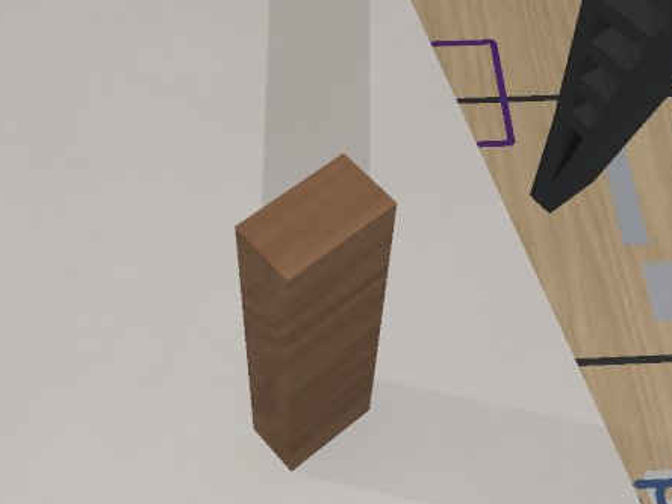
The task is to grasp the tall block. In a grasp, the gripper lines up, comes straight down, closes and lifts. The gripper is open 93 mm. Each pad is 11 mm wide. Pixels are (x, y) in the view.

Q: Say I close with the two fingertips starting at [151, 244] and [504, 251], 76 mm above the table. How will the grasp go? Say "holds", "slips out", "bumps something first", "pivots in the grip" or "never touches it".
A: slips out
